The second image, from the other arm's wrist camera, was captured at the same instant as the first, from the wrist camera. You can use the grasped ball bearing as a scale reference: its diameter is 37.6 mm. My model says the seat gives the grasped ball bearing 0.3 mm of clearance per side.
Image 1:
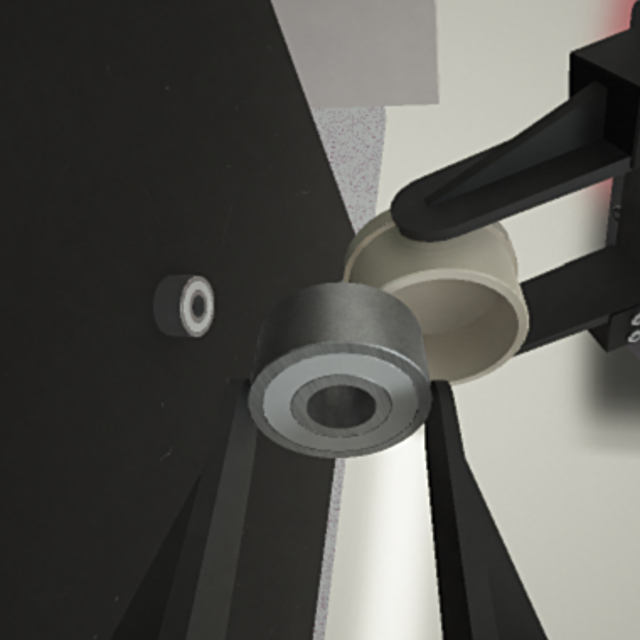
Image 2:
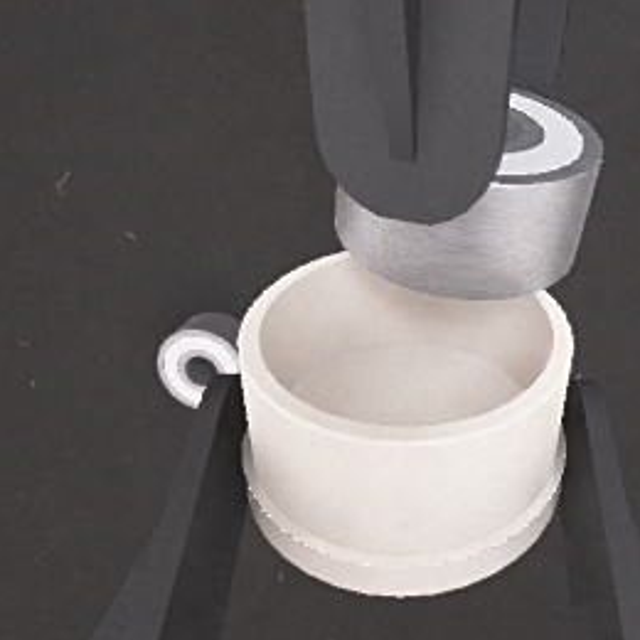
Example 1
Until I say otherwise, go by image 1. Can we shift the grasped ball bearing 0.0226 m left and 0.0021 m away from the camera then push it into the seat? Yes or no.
No. That move goes the wrong way. Swing the grasped ball bearing's rear end 2 degrees left and 6 degrees away from the camera, pivoting on its leading end. Move the grasped ball bearing 0.0226 m right and 0.0021 m away from the camera. Then slide it straight in.
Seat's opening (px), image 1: (437, 337)
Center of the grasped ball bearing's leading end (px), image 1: (341, 347)
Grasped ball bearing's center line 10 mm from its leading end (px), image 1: (341, 379)
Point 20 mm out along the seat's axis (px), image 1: (448, 410)
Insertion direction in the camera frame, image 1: [-0.04, -0.74, 0.68]
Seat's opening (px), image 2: (409, 323)
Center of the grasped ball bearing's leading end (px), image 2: (457, 227)
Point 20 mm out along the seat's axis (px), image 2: (411, 183)
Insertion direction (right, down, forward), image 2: [-0.05, 0.85, 0.52]
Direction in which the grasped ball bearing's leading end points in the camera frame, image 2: [-0.14, 0.82, 0.56]
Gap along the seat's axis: 0.0030 m
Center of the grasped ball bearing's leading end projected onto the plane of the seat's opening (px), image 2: (456, 244)
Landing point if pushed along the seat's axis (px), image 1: (342, 337)

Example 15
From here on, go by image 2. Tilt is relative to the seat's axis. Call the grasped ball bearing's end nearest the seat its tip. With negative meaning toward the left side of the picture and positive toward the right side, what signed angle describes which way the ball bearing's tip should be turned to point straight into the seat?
+5°
